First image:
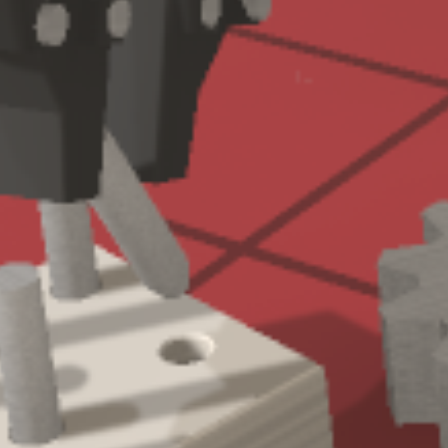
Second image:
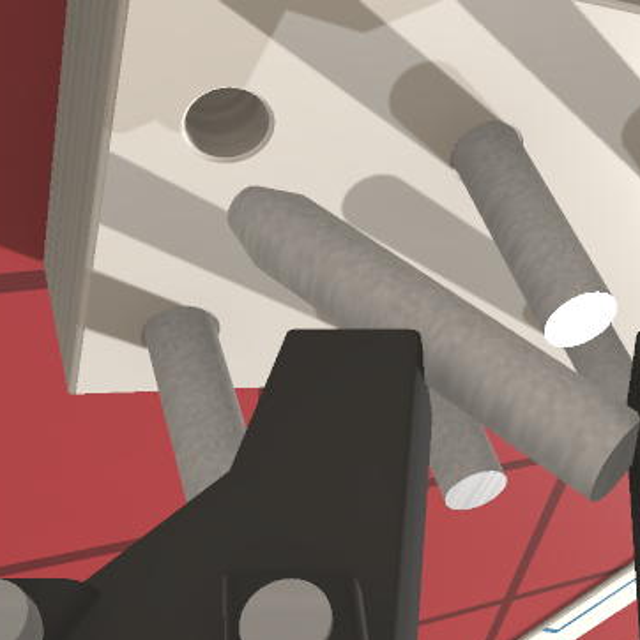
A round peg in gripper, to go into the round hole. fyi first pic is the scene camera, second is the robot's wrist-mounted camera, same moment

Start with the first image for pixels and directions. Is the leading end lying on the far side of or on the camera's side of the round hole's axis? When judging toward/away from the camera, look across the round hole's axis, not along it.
far side

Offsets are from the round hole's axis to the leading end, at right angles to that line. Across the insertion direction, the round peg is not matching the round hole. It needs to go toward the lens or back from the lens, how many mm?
Toward the lens, 1 mm.

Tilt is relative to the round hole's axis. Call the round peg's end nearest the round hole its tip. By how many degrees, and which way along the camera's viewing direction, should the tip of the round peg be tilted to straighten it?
25° toward the camera

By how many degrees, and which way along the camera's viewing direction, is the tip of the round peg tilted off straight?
25° away from the camera

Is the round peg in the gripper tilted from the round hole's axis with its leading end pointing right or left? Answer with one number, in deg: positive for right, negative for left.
15

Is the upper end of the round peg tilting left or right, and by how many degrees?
Left, 15 degrees

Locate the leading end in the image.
[174, 285]

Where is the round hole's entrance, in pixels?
[186, 348]

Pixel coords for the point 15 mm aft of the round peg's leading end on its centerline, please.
[133, 221]

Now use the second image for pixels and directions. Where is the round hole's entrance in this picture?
[228, 126]

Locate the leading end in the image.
[247, 209]

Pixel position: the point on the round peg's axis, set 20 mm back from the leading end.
[447, 344]

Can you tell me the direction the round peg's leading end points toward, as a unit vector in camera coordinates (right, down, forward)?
[-0.78, -0.54, 0.33]

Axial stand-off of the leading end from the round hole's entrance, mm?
9 mm

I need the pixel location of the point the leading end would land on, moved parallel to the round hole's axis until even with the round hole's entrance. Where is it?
[222, 138]

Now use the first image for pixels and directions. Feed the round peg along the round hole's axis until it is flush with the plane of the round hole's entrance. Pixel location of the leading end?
[182, 344]
